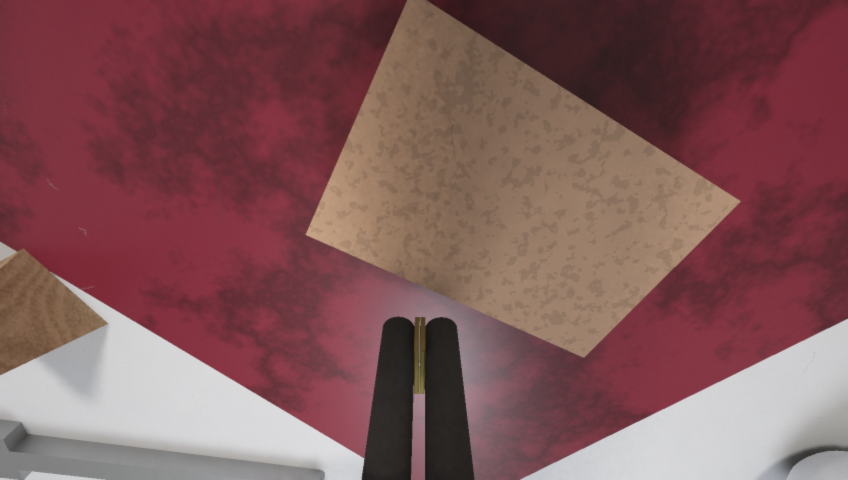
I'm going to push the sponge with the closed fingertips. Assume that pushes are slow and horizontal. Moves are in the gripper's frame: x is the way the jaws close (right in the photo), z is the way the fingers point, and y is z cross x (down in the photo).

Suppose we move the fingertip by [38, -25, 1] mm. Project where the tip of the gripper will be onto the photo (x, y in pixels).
[532, 283]

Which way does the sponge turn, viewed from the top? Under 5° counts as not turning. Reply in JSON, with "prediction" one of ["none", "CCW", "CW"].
{"prediction": "CCW"}

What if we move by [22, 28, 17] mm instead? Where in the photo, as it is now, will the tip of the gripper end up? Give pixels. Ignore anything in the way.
[468, 358]
